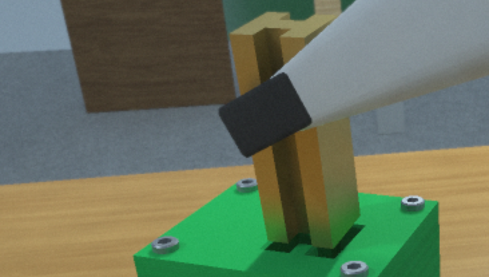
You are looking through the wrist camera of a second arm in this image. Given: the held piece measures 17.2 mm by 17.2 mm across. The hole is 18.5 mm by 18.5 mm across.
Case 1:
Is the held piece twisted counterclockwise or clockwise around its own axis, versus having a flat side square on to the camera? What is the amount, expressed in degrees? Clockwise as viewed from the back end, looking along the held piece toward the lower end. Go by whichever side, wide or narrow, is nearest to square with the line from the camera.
clockwise, 29°

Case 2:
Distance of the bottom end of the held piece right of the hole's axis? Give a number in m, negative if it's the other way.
+0.0005

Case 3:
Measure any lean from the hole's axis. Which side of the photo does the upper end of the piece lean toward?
The left.

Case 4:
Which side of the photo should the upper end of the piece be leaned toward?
The right.

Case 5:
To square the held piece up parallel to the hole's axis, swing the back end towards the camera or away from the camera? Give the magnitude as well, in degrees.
away, 4°

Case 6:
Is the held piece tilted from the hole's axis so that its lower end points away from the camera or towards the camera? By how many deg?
away, 4°

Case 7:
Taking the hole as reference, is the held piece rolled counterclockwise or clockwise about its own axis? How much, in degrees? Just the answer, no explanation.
0°

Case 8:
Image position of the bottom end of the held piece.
(315, 227)

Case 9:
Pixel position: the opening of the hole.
(314, 236)

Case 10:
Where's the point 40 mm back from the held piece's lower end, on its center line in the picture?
(291, 68)

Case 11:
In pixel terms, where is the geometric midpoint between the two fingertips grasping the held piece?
(271, 115)

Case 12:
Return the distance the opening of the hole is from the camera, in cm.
20.9 cm

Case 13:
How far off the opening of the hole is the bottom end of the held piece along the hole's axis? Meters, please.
0.0020 m

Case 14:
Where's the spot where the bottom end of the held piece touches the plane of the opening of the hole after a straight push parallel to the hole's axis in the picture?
(316, 235)

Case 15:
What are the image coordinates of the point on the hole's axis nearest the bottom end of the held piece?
(313, 229)

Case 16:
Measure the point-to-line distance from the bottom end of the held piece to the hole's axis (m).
0.0011 m
